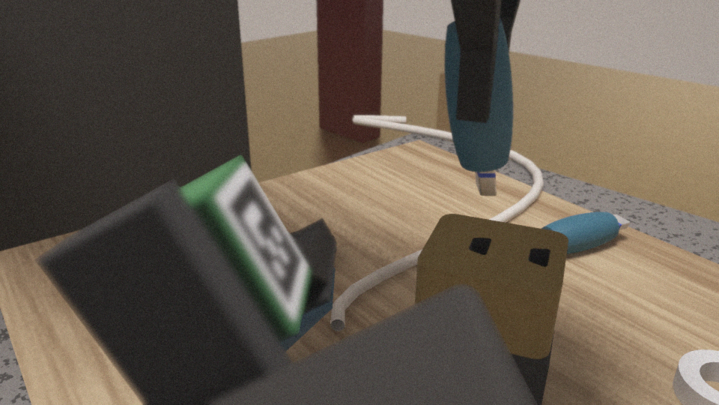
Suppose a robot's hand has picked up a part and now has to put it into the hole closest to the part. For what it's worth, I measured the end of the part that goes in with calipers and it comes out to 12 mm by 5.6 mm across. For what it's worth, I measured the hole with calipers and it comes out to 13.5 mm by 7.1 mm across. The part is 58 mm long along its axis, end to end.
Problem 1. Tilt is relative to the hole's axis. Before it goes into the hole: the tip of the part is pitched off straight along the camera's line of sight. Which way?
Away from the lens

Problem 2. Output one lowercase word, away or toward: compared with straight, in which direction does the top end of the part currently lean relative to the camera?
toward

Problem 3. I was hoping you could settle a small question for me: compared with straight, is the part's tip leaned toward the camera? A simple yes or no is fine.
No

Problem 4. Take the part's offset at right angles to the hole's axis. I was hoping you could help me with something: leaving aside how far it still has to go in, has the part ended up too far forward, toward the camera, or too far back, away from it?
forward

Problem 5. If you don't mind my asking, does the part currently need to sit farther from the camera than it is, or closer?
farther

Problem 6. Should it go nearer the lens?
No

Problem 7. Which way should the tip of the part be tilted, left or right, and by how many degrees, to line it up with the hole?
Left, 9 degrees

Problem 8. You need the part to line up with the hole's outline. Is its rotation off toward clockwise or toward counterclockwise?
It's off toward counterclockwise.

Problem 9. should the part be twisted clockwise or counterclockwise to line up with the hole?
clockwise

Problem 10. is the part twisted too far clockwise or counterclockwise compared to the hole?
counterclockwise
